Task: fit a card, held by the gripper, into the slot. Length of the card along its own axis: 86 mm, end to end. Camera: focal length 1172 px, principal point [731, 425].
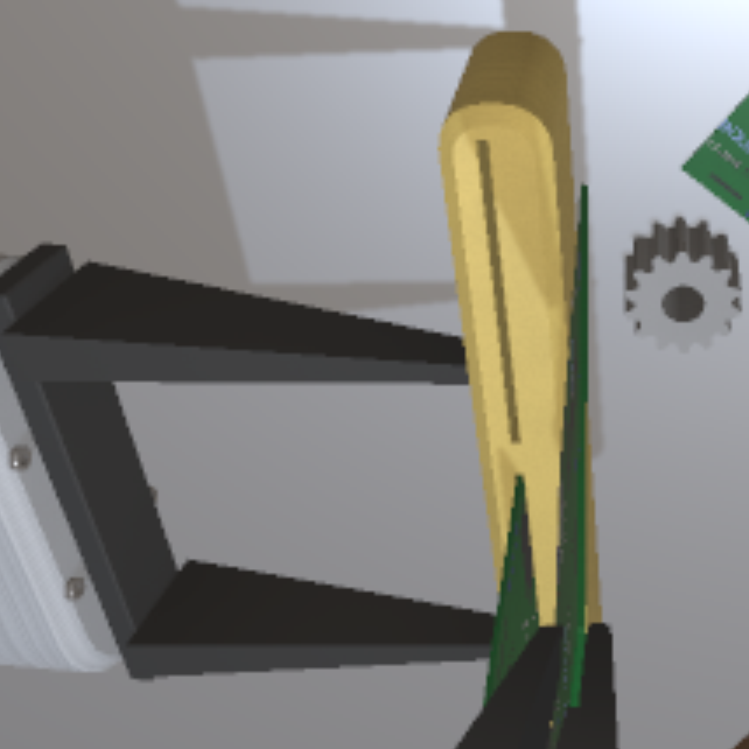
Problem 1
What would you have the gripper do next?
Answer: Tilt the card's rear end 3° to the left and 3° toward the viewer, pivoting on its tip. Twist it 7° anticlockwise, as seen from its rear end. Shift the card 12 mm to the left and 2 mm toward the viewer. Then guide it straight in.
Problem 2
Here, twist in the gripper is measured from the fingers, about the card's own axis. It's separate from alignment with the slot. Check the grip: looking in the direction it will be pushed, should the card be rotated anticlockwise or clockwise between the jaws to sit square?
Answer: It should be rotated anticlockwise between the jaws.
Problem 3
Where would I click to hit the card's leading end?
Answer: [572, 337]
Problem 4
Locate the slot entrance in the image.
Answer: [499, 305]
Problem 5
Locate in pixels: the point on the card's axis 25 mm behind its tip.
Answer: [570, 435]
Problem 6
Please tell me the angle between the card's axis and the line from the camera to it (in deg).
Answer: 34
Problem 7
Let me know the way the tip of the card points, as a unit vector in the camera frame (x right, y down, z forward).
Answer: [-0.10, -0.62, 0.78]
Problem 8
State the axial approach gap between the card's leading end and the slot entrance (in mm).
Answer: 3
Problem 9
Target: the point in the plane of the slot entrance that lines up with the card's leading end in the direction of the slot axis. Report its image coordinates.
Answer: [573, 328]
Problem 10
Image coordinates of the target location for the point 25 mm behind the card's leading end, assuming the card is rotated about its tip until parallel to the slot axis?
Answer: [563, 427]
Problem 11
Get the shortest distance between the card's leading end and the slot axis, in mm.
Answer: 12
